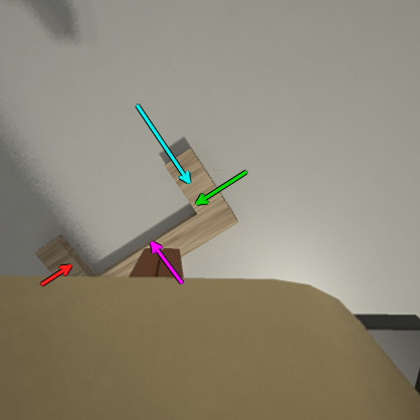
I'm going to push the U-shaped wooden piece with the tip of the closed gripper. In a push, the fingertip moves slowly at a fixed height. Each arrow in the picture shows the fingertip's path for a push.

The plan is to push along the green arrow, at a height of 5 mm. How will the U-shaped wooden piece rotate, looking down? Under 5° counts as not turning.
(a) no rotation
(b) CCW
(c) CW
a
